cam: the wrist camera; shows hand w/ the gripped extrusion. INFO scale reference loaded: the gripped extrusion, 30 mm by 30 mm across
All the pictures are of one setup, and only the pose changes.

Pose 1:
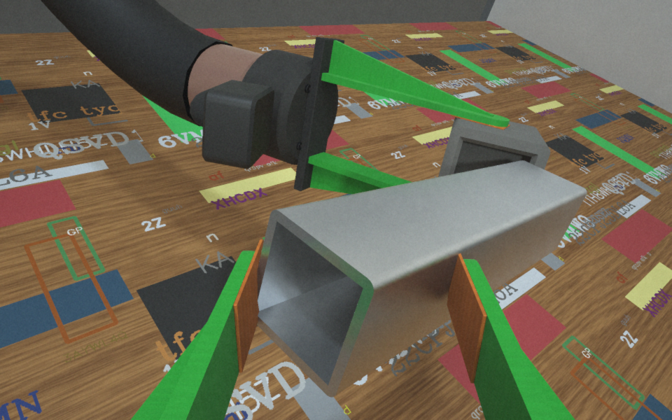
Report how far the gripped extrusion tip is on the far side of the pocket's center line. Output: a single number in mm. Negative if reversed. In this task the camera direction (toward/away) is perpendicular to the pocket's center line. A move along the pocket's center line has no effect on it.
10.0
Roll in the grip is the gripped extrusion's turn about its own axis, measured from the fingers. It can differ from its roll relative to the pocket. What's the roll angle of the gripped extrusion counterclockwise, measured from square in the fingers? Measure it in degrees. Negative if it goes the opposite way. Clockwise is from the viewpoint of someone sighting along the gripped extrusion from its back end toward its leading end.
-18
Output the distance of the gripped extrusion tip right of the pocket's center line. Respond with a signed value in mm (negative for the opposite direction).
18.4
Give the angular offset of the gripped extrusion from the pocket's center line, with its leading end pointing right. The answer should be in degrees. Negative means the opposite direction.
23
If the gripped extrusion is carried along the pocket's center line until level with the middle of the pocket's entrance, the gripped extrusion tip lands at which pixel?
[532, 193]
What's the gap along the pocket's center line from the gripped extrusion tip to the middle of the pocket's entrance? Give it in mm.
16.7 mm

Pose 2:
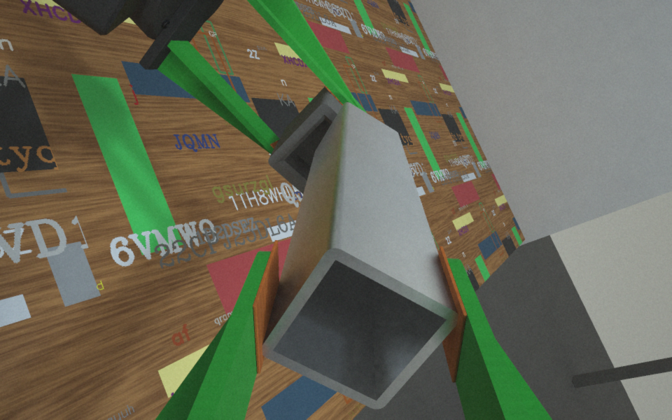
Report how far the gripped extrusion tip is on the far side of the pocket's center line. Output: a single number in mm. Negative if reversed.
-16.1
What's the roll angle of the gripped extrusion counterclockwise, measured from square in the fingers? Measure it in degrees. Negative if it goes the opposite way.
-30
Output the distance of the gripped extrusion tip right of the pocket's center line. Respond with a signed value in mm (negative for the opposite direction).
13.0
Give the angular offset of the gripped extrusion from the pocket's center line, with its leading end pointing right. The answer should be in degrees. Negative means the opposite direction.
-1
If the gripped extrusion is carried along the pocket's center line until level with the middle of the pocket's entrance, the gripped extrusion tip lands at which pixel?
[357, 137]
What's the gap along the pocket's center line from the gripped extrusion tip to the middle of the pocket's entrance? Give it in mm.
10.4 mm

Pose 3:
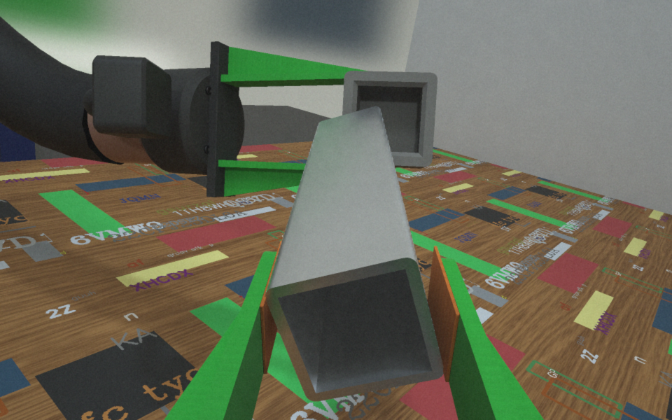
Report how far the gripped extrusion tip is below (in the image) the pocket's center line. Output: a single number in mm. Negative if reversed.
12.4
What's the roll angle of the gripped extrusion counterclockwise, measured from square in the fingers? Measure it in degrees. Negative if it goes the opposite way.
17
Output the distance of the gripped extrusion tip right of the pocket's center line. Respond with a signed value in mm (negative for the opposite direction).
-14.7
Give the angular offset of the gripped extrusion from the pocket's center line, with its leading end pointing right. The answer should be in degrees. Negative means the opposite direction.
-5
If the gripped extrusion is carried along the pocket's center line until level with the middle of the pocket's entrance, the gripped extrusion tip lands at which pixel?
[357, 145]
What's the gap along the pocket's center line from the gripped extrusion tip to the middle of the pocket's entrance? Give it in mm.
Unclear from nearly end-on: roughly 0 to 12 mm. A look from the side would help.
